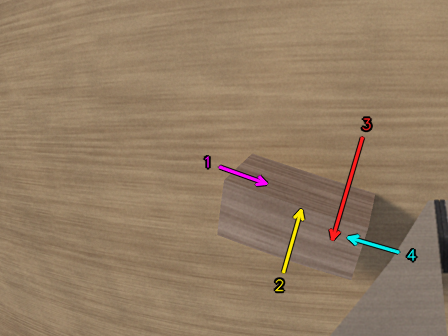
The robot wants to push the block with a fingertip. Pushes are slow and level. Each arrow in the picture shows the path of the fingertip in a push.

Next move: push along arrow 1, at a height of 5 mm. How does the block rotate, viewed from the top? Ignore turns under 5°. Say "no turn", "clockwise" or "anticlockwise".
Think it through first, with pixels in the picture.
The push goes from [220, 167] to [265, 183].
In the picture, it goes mostly right.
The center of mass is at [297, 214]. Projected to the push's height, it's at [304, 201].
The push's line passes through the center of mass.
Pushing right, through the center of mass, slides it with almost no turn.
Answer: no turn
